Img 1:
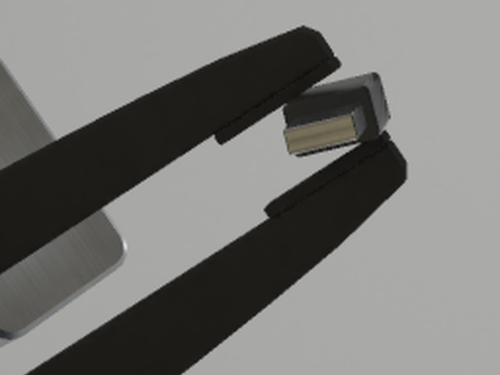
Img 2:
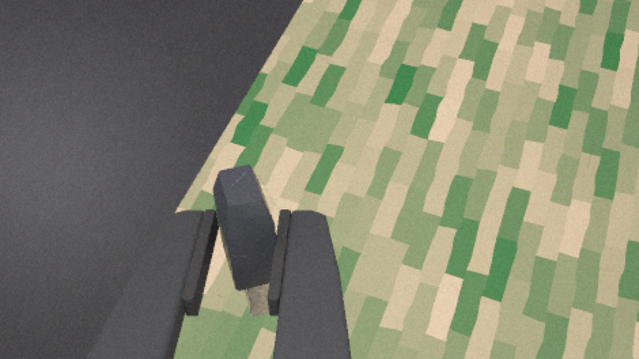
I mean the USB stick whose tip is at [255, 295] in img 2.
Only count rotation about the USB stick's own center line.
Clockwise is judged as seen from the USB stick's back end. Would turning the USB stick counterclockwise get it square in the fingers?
no

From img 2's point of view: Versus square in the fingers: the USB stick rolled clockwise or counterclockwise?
counterclockwise

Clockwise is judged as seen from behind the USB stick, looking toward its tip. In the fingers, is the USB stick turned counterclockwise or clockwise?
counterclockwise

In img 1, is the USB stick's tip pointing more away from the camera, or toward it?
toward
